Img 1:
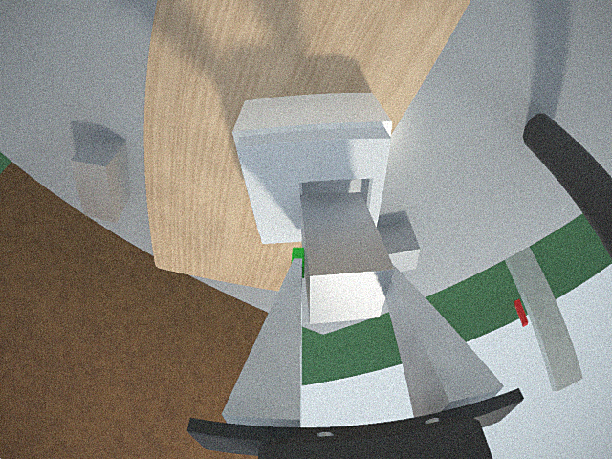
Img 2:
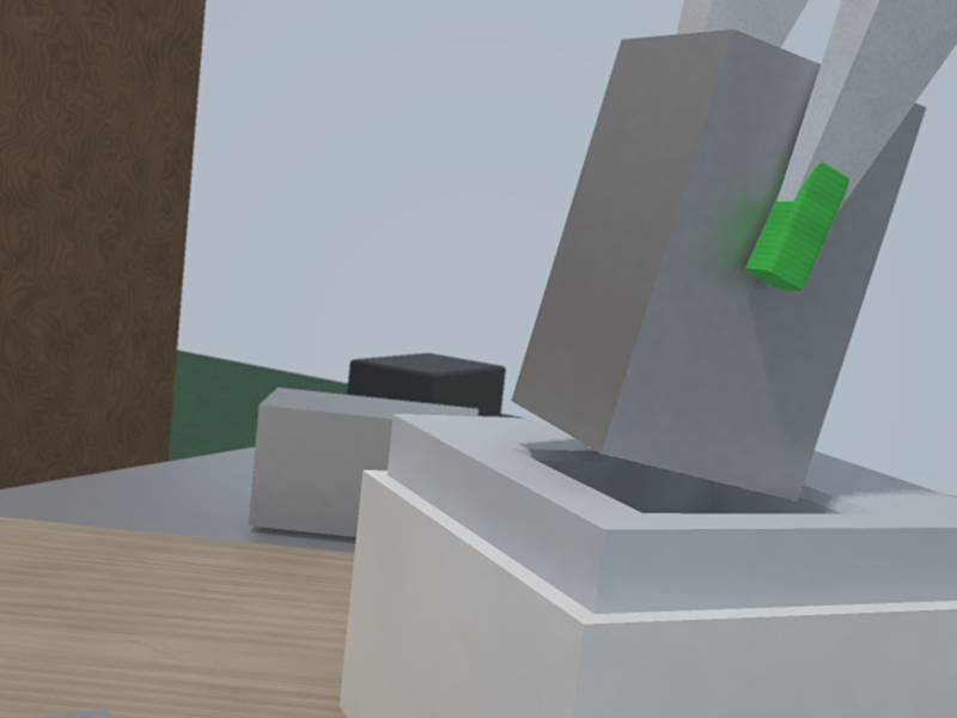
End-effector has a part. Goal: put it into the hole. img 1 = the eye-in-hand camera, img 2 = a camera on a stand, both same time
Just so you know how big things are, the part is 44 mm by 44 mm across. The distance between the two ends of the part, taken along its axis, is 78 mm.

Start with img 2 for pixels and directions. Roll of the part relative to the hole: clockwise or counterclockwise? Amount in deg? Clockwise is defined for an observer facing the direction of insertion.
Clockwise, 3°
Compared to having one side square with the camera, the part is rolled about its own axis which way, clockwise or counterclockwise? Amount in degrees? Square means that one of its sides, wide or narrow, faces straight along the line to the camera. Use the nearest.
Counterclockwise, 31°
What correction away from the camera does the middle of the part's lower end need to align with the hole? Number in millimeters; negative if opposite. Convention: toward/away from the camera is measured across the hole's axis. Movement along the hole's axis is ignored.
-0.6
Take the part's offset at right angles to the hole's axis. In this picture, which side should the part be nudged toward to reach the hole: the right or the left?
It should be nudged toward the right.
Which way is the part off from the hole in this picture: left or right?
left
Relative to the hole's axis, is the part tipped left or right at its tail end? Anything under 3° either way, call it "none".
Right
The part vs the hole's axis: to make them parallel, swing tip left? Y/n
No
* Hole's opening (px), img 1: (335, 206)
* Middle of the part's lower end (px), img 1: (329, 218)
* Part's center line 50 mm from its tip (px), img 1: (340, 264)
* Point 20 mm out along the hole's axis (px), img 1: (339, 226)
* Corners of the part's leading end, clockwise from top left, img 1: (300, 194), (360, 192), (354, 238), (301, 241)
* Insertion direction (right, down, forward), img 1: [-0.04, -0.75, 0.66]
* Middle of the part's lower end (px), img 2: (647, 449)
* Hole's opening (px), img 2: (687, 479)
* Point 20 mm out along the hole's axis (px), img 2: (699, 381)
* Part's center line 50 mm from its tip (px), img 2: (723, 209)
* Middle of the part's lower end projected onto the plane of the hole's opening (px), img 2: (644, 473)
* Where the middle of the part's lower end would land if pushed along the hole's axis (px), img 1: (329, 213)
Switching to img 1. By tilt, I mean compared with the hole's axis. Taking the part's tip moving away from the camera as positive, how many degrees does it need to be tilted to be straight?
-10°
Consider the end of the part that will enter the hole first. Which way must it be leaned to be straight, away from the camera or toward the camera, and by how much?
Toward the camera, 10°
